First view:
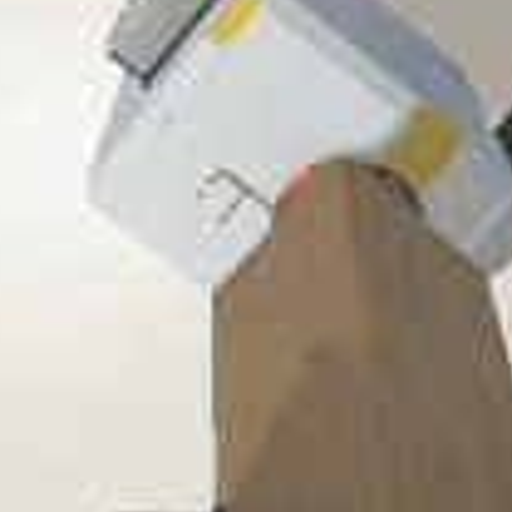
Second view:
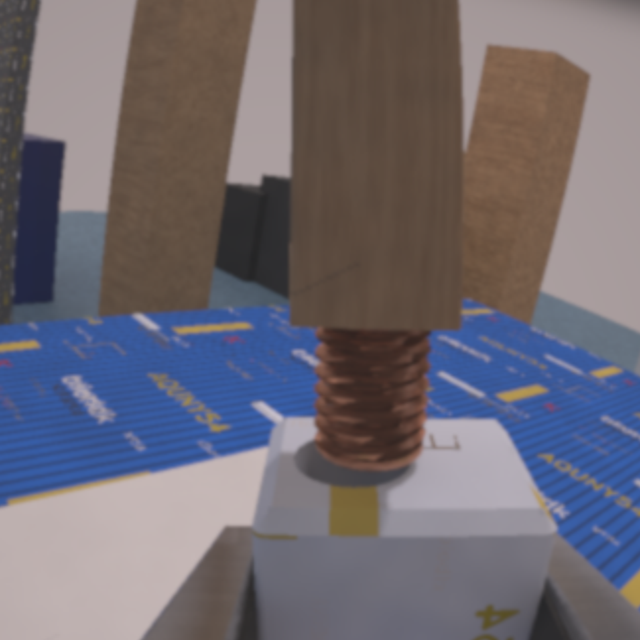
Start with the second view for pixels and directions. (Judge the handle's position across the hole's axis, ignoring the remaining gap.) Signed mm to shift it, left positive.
2.4 mm

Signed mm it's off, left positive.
-2.4 mm

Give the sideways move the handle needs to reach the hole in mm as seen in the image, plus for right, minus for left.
-2.4 mm
